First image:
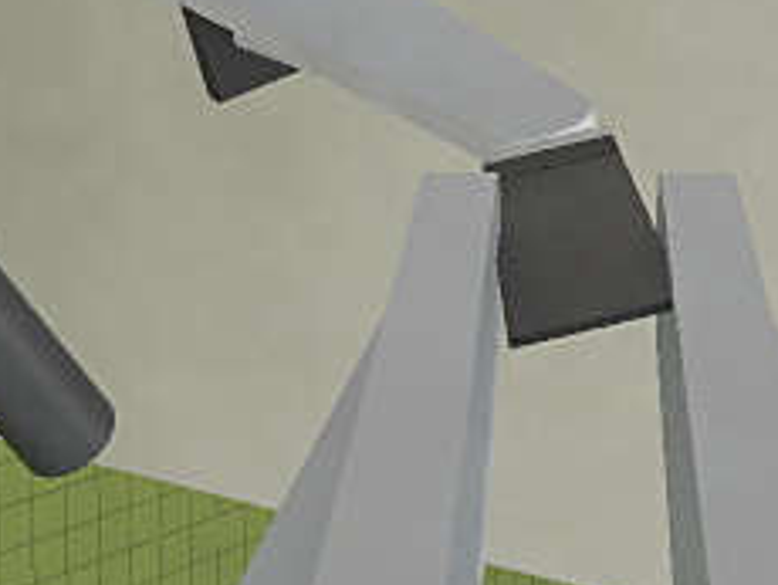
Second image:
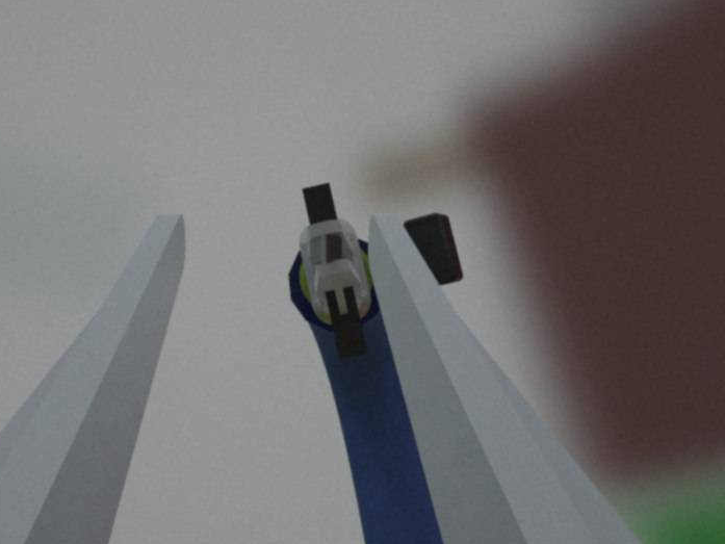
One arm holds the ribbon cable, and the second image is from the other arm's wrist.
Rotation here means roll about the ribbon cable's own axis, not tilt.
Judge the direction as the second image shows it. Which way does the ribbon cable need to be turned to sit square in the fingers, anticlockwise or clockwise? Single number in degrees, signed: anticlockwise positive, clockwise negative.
13
